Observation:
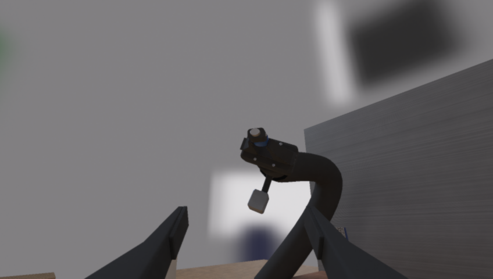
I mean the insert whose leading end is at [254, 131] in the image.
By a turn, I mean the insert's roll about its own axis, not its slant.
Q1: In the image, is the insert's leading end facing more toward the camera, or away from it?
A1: toward
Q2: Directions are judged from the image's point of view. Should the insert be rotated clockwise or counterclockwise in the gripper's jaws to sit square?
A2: clockwise
